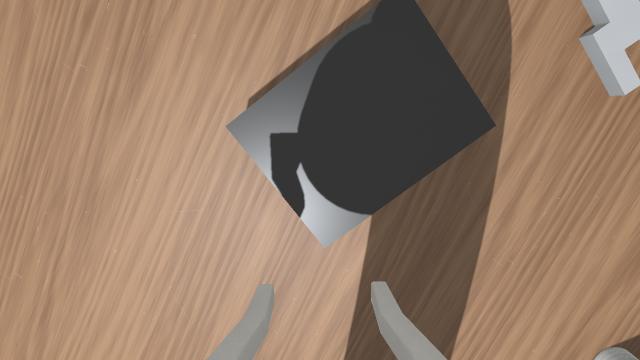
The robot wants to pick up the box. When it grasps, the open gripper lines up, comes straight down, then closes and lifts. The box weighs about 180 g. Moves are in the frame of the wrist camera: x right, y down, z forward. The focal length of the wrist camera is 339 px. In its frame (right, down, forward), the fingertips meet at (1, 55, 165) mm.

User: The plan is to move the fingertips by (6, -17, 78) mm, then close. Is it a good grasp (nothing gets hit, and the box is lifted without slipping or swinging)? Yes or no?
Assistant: No

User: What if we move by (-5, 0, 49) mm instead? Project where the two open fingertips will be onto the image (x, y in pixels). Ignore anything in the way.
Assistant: (277, 267) and (352, 265)

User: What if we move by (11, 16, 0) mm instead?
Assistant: (297, 327) and (394, 325)

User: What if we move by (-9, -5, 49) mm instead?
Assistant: (270, 259) and (345, 257)

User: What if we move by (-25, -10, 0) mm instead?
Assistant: (222, 273) and (318, 271)
